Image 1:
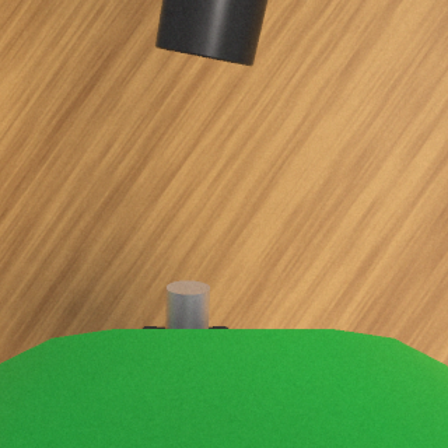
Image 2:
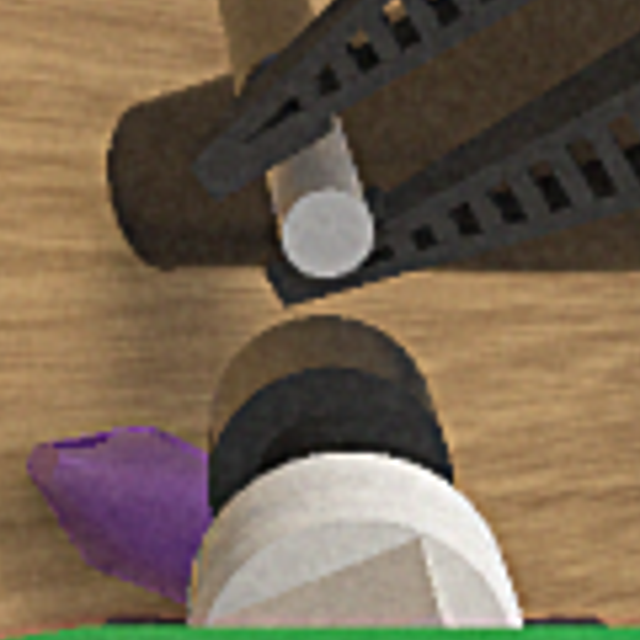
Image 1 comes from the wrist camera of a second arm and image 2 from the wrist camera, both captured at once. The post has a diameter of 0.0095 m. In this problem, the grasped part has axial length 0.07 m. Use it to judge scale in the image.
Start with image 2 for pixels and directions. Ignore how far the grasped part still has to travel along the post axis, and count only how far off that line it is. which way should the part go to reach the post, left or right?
right
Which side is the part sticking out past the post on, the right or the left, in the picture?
left
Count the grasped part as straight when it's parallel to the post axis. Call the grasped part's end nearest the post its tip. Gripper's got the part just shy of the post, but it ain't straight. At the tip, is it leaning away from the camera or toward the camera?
Away
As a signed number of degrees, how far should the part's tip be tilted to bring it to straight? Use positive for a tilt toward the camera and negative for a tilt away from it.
+11°
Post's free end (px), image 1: (188,287)
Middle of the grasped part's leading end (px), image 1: (203,57)
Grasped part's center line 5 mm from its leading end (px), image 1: (209,28)
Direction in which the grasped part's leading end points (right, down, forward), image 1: [-0.17, 0.89, 0.43]
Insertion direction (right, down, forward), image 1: [0.01, 0.92, 0.40]
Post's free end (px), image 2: (327,234)
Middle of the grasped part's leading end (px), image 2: (321,423)
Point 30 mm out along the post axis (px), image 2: (360,350)
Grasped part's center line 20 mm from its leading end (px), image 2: (331,492)
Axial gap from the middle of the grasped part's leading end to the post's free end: 45.0 mm
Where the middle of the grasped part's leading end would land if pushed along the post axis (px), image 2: (279,236)
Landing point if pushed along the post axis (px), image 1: (198,280)
